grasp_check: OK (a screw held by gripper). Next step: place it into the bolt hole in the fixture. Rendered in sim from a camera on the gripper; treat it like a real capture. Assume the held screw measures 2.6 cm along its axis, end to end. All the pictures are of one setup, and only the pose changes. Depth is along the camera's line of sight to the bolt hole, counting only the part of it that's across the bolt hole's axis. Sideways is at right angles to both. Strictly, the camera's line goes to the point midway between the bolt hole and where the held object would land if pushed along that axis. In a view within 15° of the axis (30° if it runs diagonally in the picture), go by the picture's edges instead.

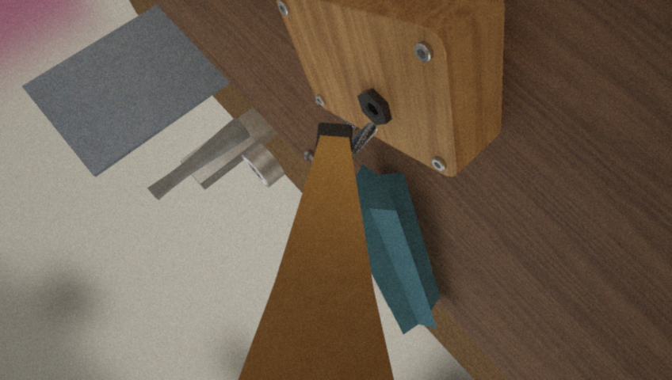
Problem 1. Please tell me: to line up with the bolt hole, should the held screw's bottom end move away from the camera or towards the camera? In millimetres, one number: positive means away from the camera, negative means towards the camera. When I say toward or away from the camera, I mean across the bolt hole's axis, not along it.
0
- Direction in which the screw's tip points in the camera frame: [0.55, -0.62, 0.55]
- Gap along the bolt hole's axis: 4 mm

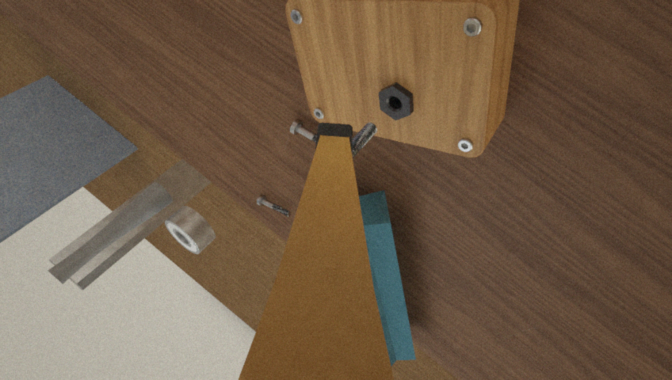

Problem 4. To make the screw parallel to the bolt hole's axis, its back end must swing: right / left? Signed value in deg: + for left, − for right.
0

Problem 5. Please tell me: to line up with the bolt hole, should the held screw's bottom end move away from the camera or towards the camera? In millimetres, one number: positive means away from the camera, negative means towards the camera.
0
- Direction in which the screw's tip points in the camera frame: [0.55, -0.62, 0.55]
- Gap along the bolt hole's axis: 14 mm

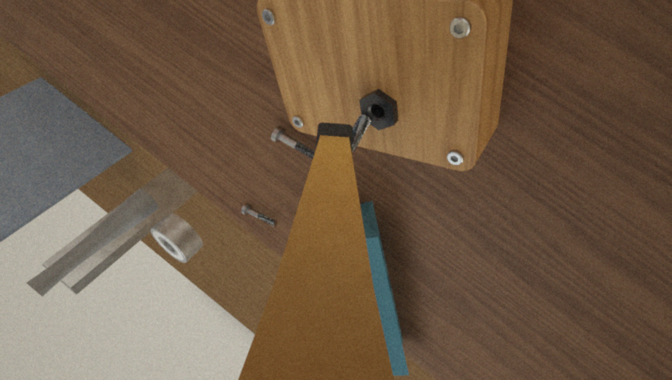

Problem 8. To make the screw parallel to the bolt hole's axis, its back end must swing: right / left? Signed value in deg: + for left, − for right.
10

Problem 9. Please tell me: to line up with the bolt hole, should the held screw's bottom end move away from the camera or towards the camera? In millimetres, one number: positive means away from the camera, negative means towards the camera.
-5
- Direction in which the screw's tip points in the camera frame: [0.40, -0.73, 0.55]
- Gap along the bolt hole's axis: 0 mm

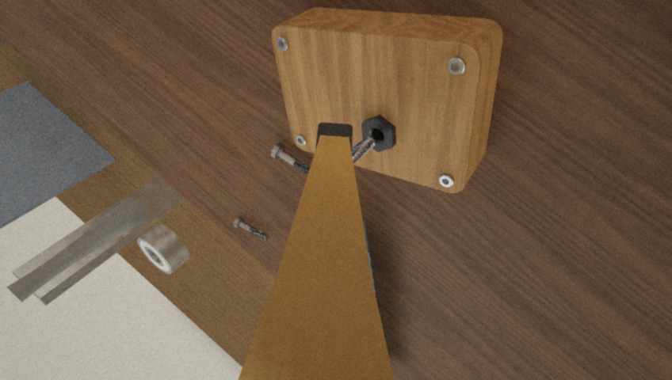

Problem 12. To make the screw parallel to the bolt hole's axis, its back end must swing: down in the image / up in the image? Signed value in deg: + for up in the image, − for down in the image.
-4
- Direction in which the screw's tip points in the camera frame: [0.53, -0.45, 0.72]
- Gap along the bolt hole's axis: 4 mm

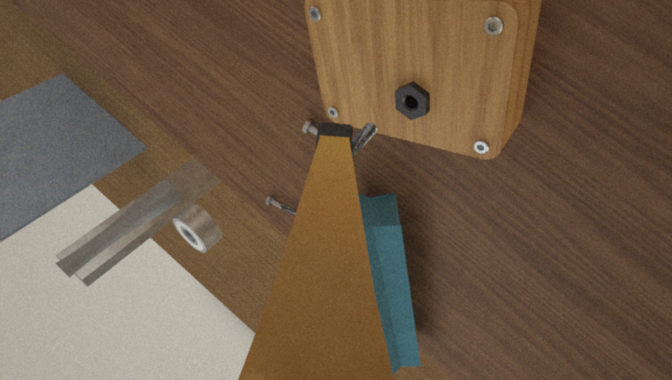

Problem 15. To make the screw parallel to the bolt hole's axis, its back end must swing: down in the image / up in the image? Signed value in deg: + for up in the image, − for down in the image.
2

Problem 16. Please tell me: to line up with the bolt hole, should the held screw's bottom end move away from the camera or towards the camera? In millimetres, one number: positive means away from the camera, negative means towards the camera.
-3
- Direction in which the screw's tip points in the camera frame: [0.55, -0.62, 0.55]
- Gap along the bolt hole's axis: 17 mm
